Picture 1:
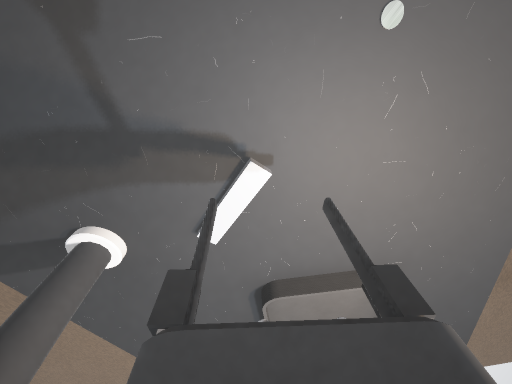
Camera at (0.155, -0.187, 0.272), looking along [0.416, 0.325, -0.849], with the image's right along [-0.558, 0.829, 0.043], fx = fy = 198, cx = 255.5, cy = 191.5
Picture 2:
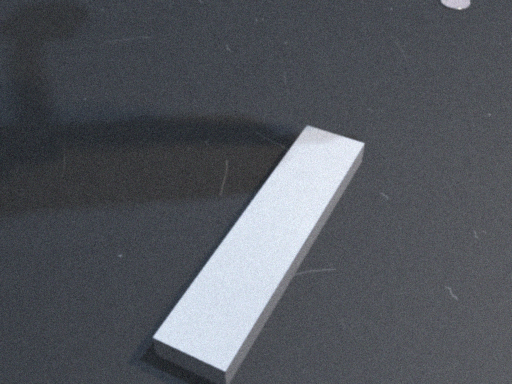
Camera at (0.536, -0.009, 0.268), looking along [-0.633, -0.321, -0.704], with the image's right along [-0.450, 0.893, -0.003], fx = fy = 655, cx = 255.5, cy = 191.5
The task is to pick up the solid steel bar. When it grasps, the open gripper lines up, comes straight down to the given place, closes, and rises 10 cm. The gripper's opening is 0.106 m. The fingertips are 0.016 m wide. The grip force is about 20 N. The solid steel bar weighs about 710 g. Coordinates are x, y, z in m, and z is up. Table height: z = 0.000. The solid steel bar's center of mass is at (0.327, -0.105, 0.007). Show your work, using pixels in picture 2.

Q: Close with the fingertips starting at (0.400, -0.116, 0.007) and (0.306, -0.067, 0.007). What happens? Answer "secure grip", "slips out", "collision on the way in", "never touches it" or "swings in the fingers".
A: Open fingertips: (184, 333) and (355, 233)
Their height above the table: 0.007 m
Way in: a finger hits the solid steel bar at (188, 333).
Answer: collision on the way in
